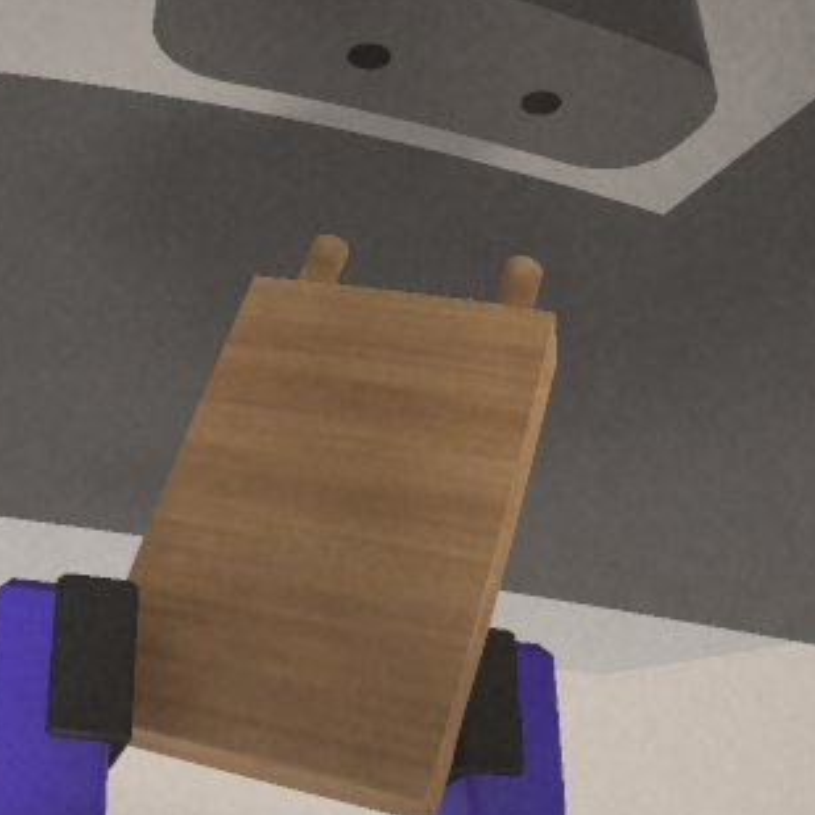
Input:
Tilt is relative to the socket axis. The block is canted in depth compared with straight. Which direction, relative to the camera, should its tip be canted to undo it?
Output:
Toward the camera
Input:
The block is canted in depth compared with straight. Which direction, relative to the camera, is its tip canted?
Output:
Away from the camera
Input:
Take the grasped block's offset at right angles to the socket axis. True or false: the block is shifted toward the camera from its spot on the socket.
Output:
False
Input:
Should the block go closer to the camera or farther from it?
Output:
Closer
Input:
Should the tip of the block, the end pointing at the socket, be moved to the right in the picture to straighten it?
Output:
No
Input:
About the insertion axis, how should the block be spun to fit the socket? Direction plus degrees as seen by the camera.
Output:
CW 32°
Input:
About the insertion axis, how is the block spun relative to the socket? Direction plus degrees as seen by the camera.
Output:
CCW 32°
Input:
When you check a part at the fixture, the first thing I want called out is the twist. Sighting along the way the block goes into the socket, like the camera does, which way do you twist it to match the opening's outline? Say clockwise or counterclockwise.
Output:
clockwise
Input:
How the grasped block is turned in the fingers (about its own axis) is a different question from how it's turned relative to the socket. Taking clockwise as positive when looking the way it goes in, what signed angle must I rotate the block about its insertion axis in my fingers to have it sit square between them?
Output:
32°
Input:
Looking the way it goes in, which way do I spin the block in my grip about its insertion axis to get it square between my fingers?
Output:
Clockwise
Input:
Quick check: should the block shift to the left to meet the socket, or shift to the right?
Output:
It should shift to the right.
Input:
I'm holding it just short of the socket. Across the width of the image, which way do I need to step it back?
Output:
To the right.
